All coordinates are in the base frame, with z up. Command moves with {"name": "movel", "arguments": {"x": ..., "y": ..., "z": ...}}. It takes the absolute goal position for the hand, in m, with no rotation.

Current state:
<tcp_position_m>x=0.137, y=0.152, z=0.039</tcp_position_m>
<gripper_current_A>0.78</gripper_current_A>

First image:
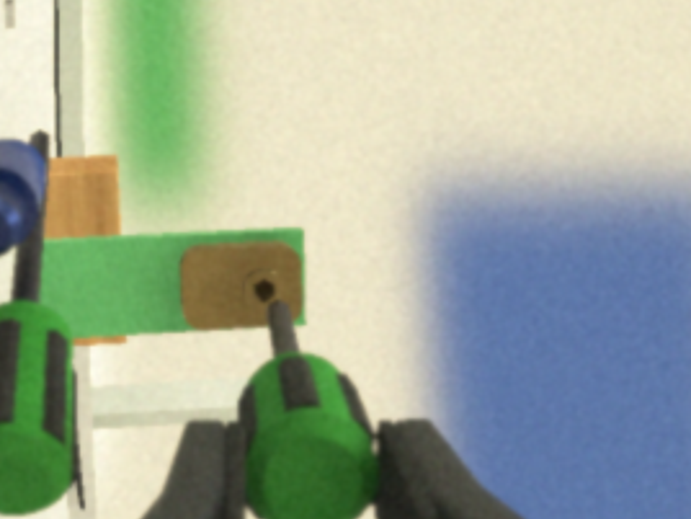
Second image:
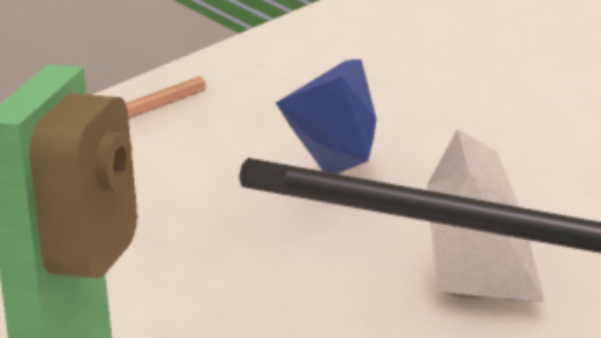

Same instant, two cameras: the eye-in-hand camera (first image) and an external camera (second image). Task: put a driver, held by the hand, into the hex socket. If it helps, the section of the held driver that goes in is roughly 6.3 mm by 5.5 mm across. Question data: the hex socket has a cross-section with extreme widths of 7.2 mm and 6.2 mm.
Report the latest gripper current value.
0.78 A
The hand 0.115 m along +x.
{"name": "movel", "arguments": {"x": 0.252, "y": 0.152, "z": 0.039}}
